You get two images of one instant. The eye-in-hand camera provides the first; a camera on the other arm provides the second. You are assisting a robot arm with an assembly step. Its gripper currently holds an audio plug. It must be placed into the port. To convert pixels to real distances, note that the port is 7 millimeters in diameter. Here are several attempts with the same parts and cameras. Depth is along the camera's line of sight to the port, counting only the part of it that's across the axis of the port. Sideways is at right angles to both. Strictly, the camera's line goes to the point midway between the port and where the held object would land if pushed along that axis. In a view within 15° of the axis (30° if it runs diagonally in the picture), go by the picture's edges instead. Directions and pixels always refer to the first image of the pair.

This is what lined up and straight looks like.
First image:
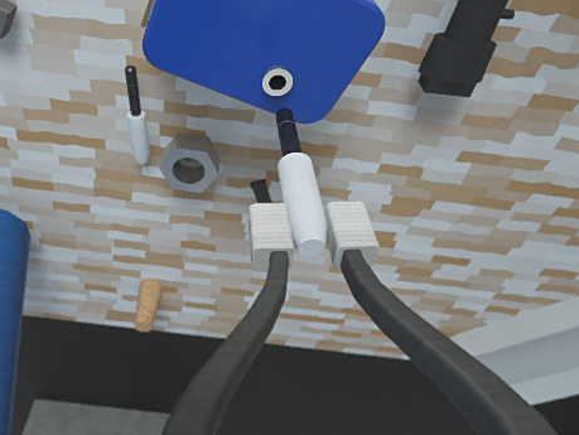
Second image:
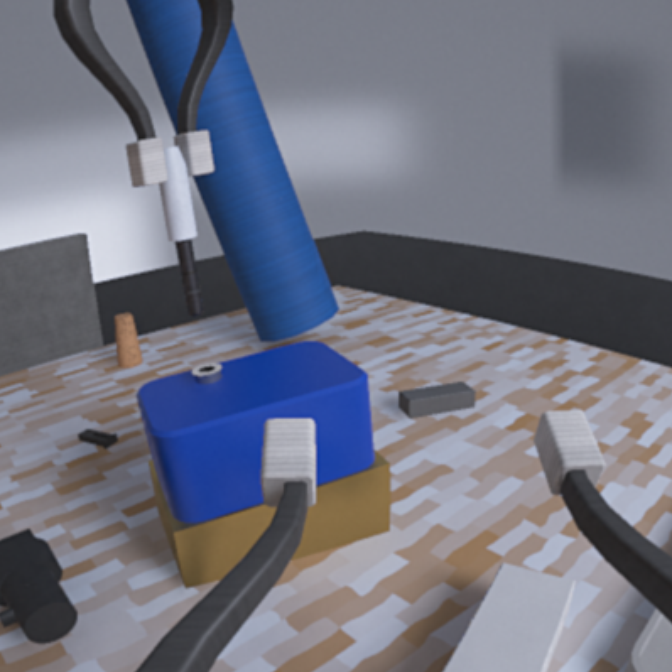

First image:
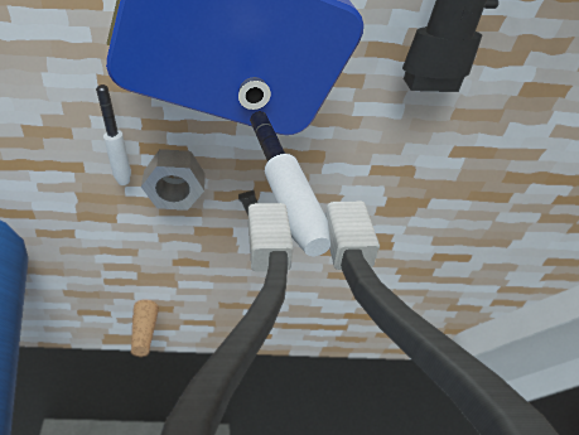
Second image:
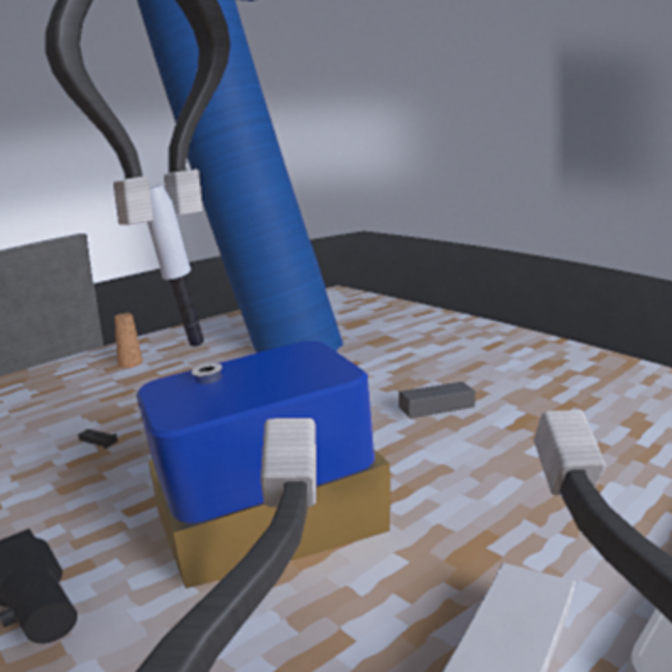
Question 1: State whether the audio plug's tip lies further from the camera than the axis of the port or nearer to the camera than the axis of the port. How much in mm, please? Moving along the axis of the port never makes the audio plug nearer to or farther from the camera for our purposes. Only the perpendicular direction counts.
further, 3.2 mm

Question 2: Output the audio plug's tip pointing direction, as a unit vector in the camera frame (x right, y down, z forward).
[-0.18, -0.65, 0.74]

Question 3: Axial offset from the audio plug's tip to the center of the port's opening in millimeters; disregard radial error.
9.9 mm

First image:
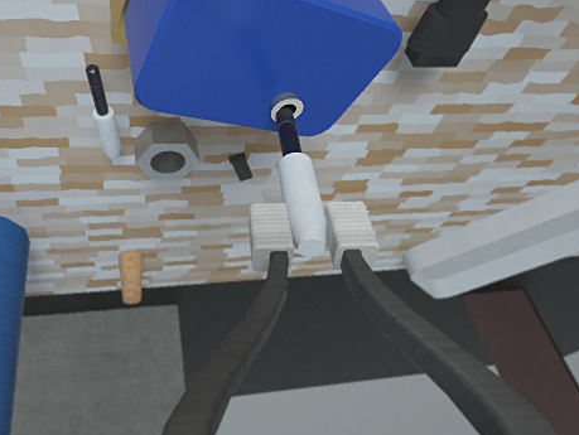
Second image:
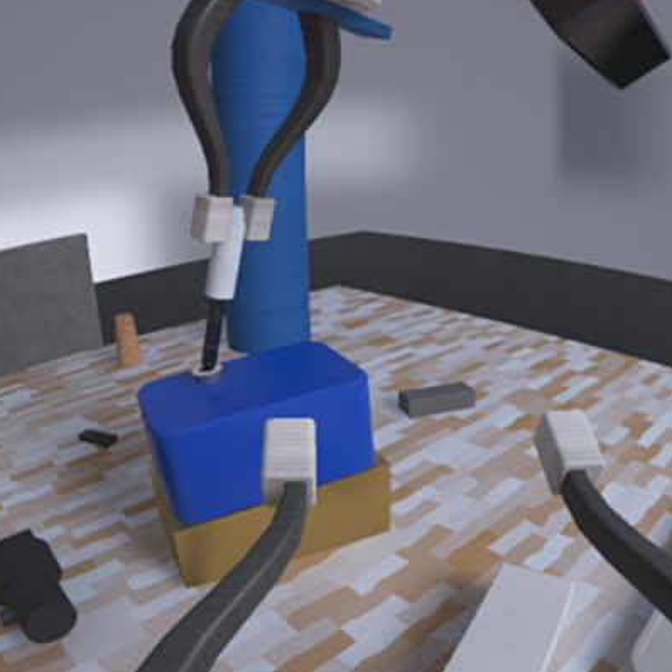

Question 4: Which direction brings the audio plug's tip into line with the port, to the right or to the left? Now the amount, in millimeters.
right, 1.4 mm

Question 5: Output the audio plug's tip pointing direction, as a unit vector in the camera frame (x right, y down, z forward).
[-0.01, -0.67, 0.74]

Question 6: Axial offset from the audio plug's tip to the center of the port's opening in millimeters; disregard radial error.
0.8 mm
